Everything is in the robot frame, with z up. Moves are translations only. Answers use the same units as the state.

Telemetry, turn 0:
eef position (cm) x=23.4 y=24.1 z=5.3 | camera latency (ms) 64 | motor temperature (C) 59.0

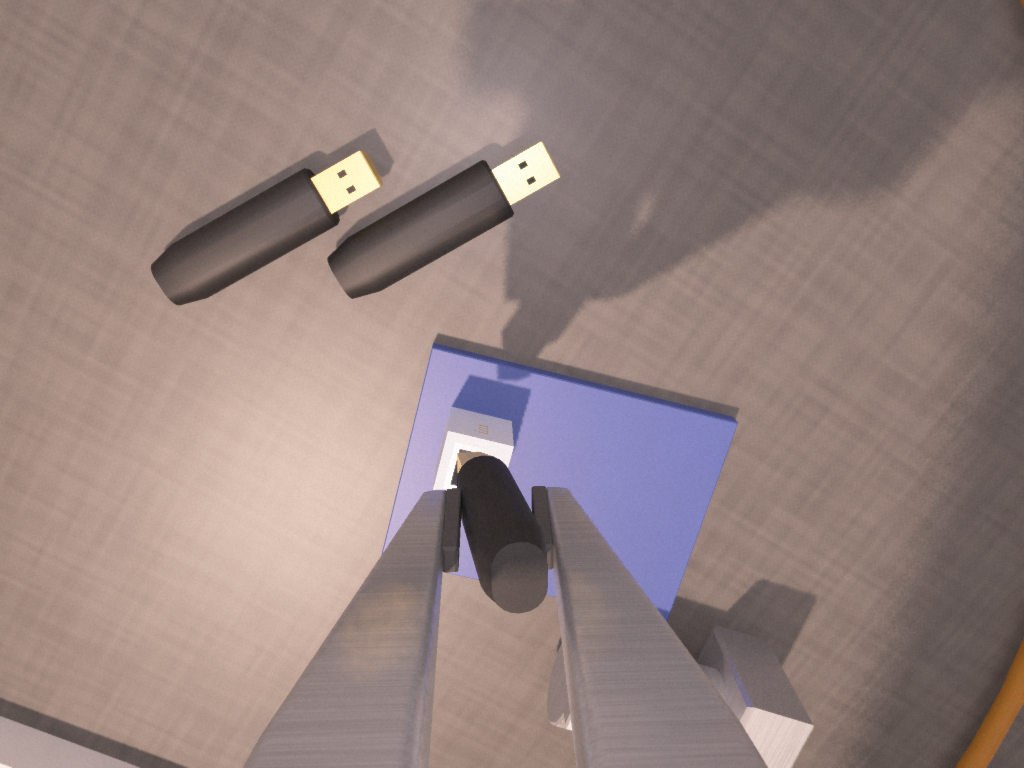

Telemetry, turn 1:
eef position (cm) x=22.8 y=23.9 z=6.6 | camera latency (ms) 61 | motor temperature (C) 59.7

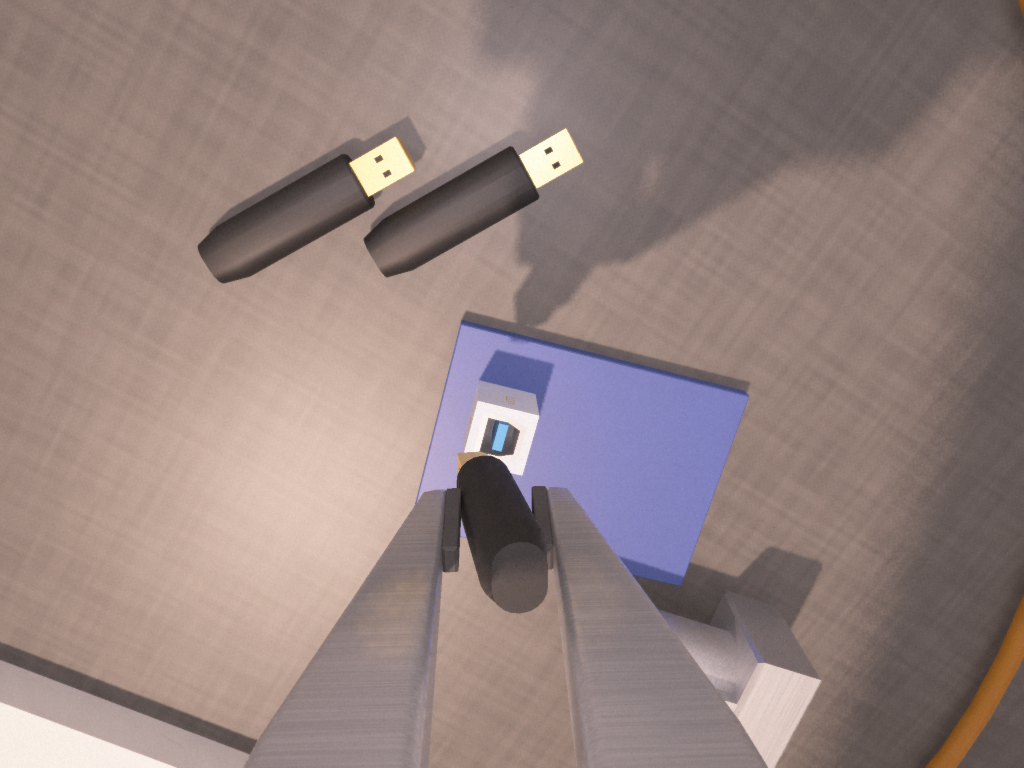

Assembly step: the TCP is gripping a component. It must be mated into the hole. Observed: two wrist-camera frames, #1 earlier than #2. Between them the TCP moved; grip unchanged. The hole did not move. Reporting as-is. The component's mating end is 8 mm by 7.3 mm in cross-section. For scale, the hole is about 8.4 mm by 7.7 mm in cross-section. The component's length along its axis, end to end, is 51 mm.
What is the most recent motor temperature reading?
59.7 C
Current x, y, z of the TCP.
x=22.8 y=23.9 z=6.6
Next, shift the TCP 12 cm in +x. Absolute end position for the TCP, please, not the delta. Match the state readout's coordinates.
x=34.8 y=23.9 z=6.6
